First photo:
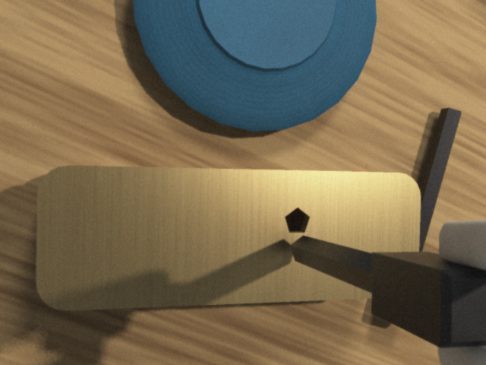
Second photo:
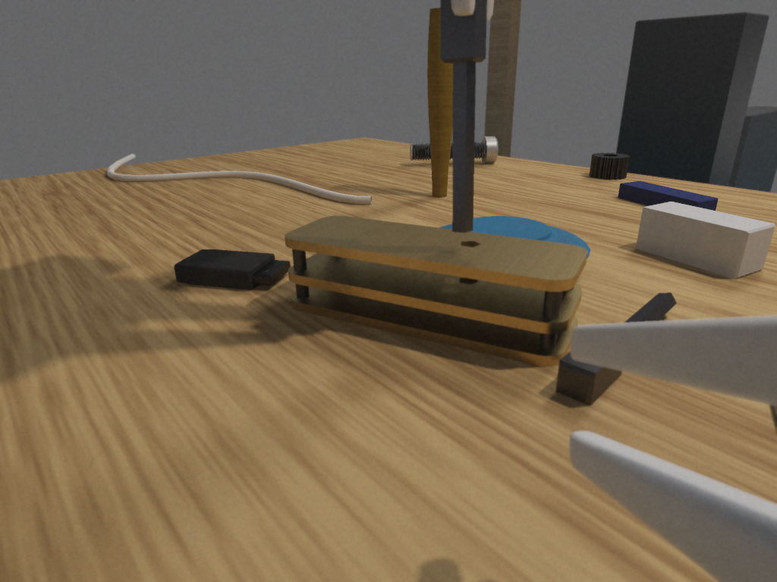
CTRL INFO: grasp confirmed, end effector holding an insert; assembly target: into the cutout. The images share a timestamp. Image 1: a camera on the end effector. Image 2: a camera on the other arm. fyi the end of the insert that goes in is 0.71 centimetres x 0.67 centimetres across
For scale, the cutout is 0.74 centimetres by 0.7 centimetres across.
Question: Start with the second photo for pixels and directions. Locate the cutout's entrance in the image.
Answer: (470, 243)
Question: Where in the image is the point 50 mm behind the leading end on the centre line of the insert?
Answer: (463, 68)
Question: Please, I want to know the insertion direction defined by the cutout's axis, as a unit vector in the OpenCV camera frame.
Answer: [0.02, 0.92, 0.40]
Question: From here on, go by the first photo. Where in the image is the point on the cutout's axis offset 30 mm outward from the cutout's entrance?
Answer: (344, 234)
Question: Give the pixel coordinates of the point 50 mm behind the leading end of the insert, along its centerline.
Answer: (392, 279)
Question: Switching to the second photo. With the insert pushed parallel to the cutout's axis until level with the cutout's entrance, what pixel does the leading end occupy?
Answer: (461, 249)
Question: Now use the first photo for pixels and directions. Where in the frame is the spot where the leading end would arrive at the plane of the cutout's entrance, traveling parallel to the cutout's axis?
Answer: (294, 245)
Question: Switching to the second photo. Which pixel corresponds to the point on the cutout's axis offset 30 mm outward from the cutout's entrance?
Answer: (474, 156)
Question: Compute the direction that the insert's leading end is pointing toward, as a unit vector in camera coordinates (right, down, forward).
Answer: [0.04, 0.94, 0.35]
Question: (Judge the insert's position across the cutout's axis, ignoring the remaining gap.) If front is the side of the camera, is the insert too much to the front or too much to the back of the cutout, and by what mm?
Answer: Too much to the front, 6.2 mm.
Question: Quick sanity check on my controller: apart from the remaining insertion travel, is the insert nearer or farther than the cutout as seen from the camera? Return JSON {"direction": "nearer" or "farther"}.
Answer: {"direction": "nearer"}
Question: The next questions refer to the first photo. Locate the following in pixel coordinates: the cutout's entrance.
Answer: (297, 221)
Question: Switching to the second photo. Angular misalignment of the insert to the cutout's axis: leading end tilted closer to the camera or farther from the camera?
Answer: closer
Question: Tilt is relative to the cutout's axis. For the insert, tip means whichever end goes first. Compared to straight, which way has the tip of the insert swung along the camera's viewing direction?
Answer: Toward the camera
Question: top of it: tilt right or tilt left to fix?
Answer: right
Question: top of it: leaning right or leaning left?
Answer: left
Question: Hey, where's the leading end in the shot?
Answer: (461, 230)
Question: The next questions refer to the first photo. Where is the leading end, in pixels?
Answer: (302, 249)
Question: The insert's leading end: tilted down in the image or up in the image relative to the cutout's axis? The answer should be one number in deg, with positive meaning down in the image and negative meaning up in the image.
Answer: 1
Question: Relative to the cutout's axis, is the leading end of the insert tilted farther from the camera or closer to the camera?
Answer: farther
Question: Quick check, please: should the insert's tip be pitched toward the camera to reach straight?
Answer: Yes
